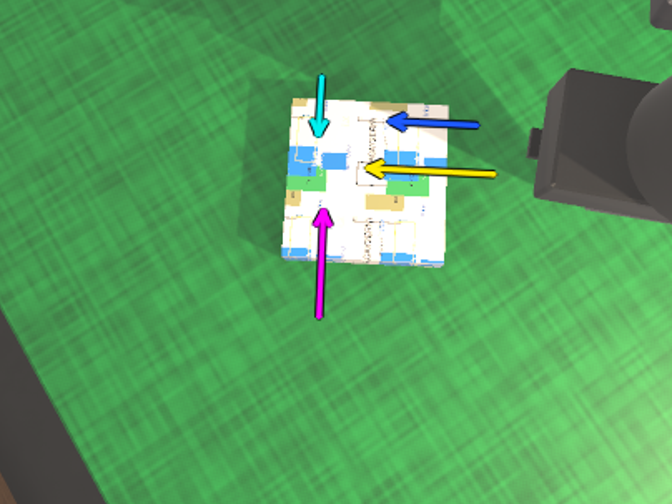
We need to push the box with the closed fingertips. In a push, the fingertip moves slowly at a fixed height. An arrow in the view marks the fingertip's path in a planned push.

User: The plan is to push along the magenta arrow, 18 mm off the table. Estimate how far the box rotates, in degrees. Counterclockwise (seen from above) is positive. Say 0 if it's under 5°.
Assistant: -17
